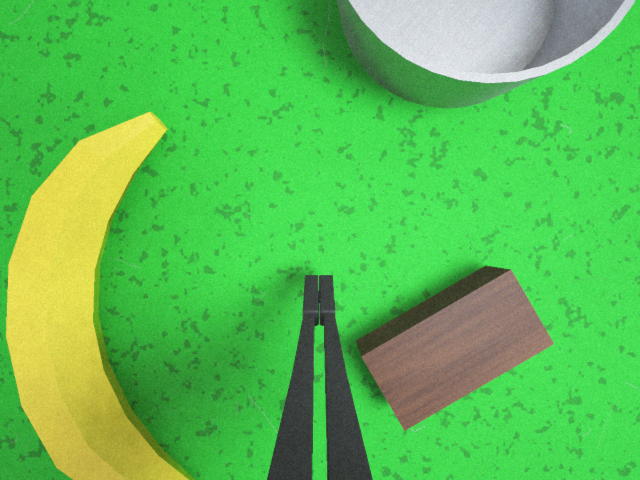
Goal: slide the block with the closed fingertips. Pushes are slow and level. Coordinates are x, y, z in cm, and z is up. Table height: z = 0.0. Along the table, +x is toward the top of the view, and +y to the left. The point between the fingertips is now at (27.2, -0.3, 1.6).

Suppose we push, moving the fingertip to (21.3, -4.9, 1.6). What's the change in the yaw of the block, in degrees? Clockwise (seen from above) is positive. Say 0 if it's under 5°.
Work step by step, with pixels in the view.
The push goes from (318, 281) to (417, 408).
In the view, it goes mostly down.
The center of mass is at (447, 342). Projected to the push's height, it's at (453, 346).
The push's line passes left of the center of mass.
Pushing down, left of the center of mass, turns it counterclockwise.
Answer: -44

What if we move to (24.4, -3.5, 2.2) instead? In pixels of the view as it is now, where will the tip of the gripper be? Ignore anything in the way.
(390, 346)
